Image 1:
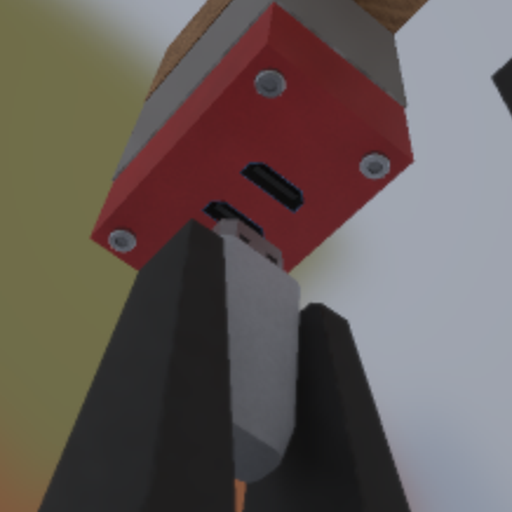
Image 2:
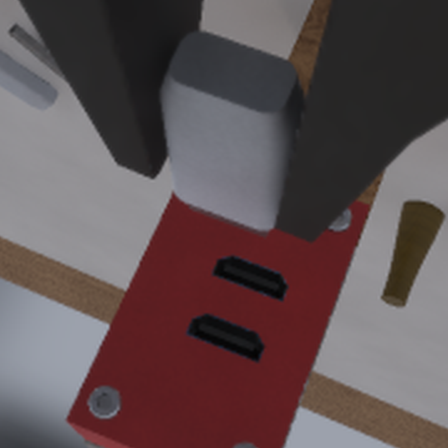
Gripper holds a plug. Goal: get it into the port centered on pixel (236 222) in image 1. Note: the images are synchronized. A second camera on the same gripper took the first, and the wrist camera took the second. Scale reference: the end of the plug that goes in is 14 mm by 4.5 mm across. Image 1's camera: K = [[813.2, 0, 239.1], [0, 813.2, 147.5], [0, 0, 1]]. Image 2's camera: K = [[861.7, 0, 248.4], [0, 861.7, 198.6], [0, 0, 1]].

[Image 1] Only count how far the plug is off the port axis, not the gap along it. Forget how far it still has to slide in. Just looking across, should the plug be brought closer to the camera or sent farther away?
farther away
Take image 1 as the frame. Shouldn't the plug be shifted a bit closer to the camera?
No
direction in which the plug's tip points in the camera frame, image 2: [-0.02, 0.40, 0.92]
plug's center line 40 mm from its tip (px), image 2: (232, 89)
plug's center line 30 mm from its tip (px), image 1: (235, 364)
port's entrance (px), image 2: (227, 335)
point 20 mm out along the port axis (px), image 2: (226, 305)
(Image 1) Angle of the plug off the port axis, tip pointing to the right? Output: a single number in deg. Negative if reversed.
0.0
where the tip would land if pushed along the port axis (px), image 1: (261, 168)
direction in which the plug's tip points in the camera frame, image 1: [0.09, -0.50, 0.86]
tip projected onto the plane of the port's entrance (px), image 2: (232, 262)
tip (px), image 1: (251, 241)
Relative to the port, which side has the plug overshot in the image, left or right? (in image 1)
Right
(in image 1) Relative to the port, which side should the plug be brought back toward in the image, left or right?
Left
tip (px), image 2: (232, 212)
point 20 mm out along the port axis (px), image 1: (226, 282)
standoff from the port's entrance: 25 mm
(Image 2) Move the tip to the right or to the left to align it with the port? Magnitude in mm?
left, 1 mm
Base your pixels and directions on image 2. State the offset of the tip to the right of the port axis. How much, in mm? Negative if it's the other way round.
1
